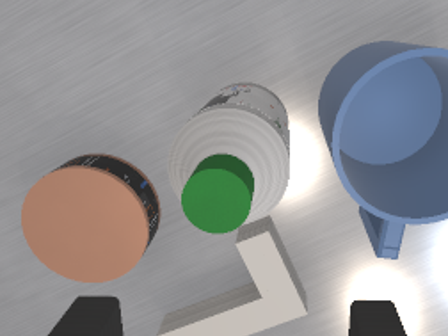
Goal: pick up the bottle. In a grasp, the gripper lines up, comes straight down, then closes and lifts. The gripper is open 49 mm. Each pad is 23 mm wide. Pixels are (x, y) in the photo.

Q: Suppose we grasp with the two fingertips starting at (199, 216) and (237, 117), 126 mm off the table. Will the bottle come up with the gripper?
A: Yes
